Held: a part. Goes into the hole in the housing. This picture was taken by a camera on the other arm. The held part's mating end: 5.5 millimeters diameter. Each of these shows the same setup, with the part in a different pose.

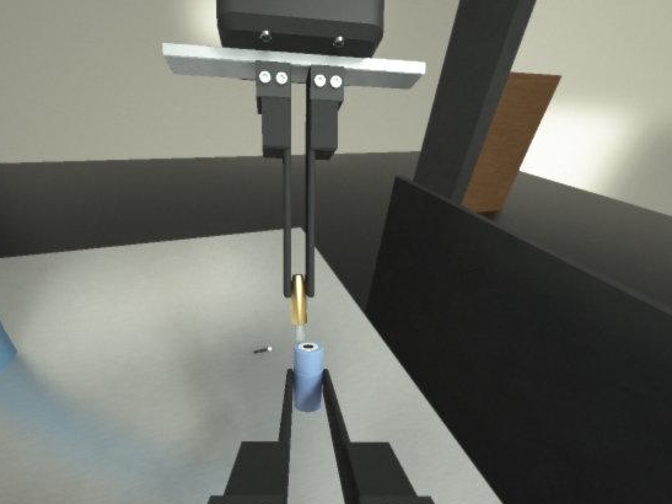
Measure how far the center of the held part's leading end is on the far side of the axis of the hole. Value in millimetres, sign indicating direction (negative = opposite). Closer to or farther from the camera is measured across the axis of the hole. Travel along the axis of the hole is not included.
0.3
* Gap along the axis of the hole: 3.3 mm

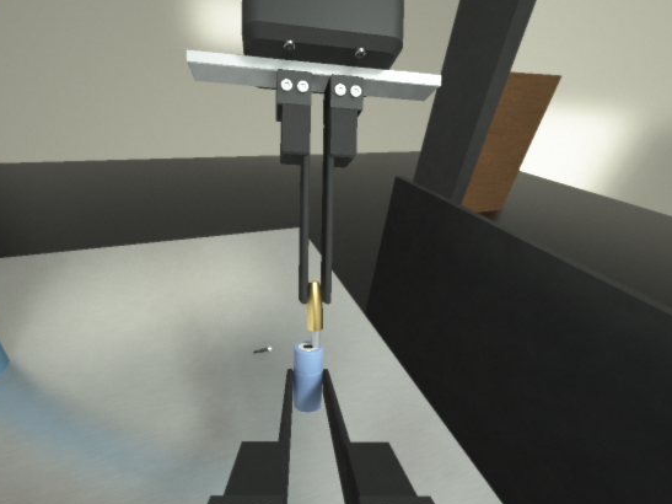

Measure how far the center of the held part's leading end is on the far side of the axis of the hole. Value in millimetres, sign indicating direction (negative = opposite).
0.4
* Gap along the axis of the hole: 0.5 mm

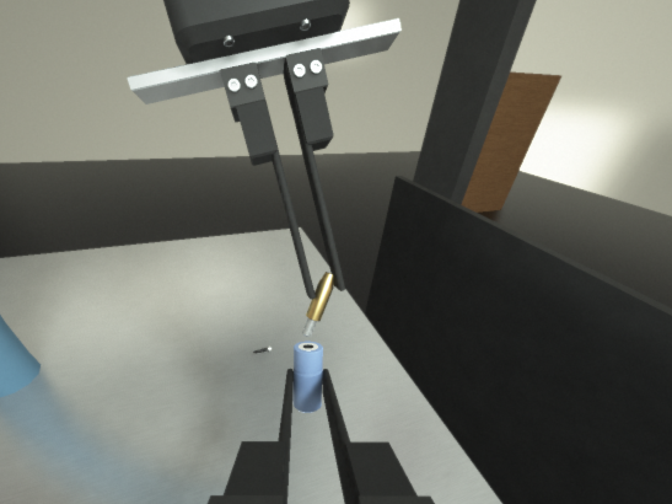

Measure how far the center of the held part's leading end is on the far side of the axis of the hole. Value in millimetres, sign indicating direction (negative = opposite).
1.0
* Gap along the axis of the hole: 6.3 mm

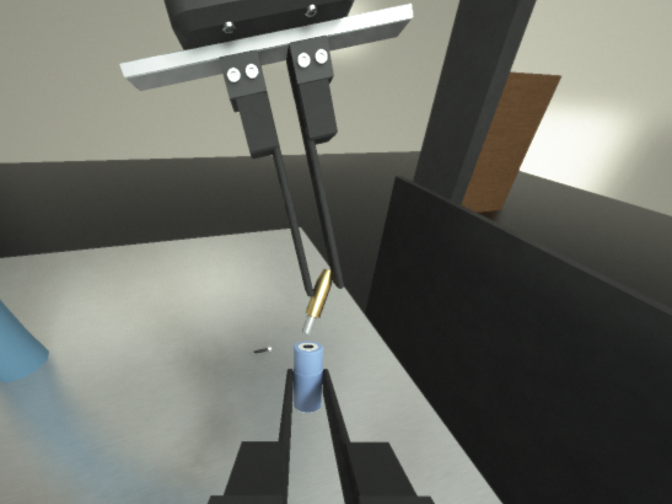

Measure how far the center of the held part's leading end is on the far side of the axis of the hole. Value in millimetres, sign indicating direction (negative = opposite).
-0.5
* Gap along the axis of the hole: 8.0 mm

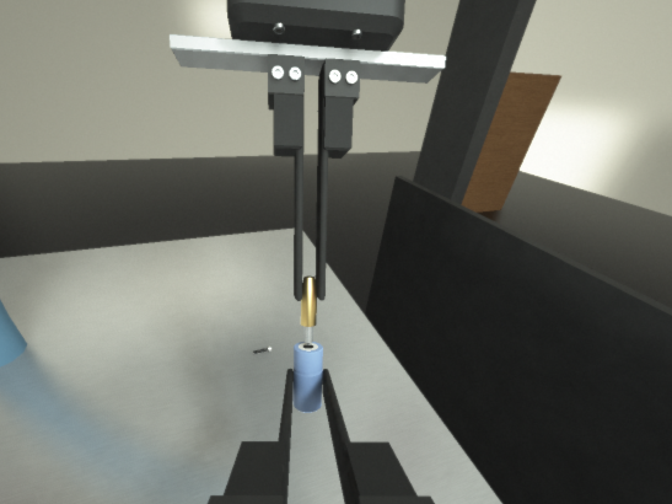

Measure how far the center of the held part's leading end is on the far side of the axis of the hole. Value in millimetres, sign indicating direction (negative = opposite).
0.0
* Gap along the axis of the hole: 2.4 mm

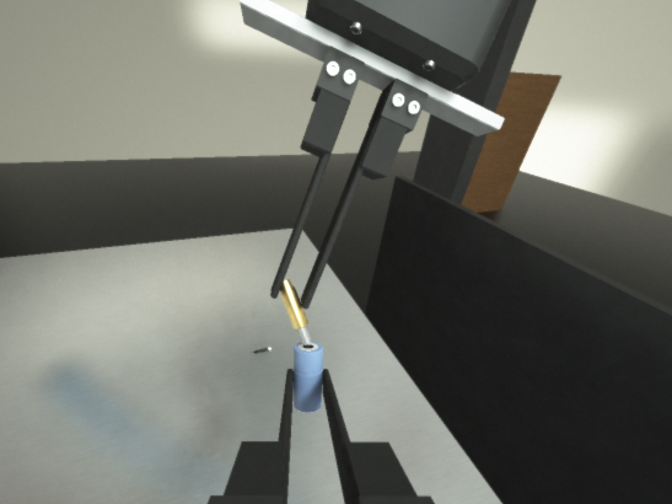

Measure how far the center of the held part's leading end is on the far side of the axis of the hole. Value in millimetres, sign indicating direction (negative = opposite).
-2.0
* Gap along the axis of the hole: 2.6 mm

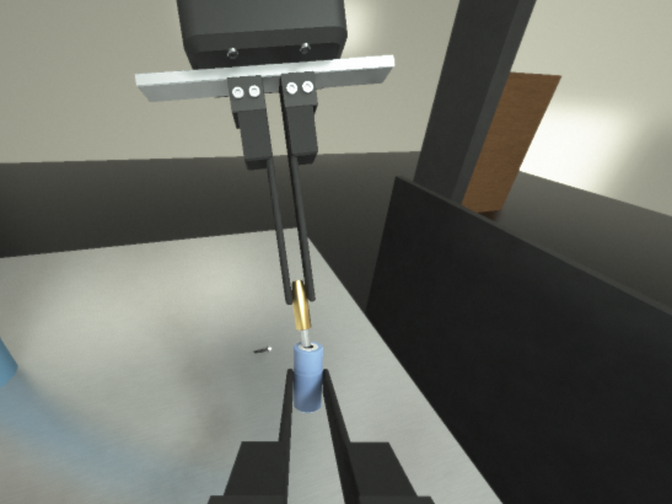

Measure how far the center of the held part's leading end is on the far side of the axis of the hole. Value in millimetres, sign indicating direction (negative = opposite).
-0.7
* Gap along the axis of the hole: 0.5 mm
